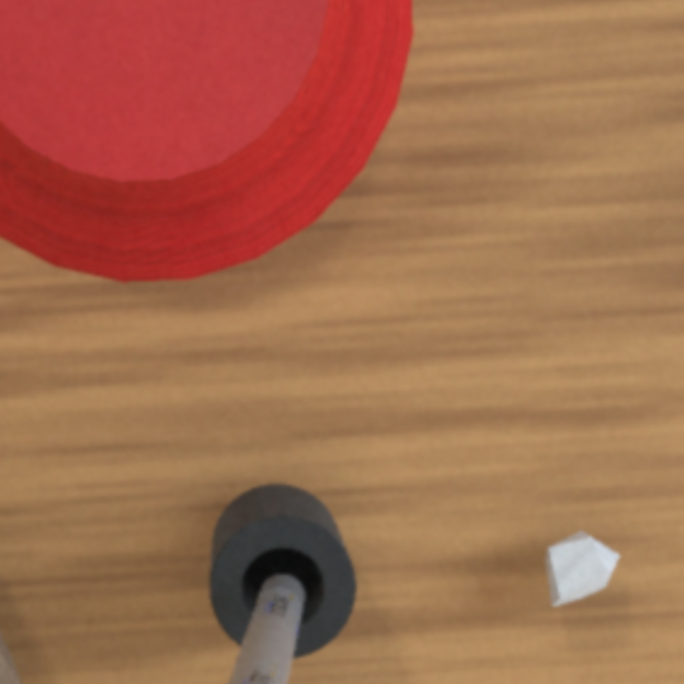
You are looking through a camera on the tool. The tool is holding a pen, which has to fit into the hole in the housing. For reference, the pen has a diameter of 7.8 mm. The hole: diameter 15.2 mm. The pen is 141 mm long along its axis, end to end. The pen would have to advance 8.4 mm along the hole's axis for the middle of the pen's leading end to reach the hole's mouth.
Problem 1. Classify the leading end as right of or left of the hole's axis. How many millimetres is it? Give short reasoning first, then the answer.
Leading end at [282, 595], hole at [282, 588]
Gap along the axis ≈ 8.4 mm
Pushed straight in, it lands at [280, 585]
Its miss has a component of 2.0 px left
Scale that way ≈ 5.53 px/mm
Offset = 2.0 / 5.53 = 0.4 mm
Final answer: Left, 0.4 mm
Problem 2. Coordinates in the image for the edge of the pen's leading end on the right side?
[298, 595]
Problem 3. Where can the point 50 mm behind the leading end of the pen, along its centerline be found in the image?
[264, 662]
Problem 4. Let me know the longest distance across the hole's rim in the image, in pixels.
84 px
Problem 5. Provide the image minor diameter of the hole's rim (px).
81 px
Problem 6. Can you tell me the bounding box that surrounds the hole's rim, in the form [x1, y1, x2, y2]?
[241, 547, 324, 629]
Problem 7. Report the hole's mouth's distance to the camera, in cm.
28.1 cm
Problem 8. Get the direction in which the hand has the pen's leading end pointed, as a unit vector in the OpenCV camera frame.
[0.09, -0.14, 0.99]
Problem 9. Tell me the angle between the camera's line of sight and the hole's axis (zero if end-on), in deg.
12°
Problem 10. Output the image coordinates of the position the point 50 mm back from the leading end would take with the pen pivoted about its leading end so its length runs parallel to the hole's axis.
[294, 670]
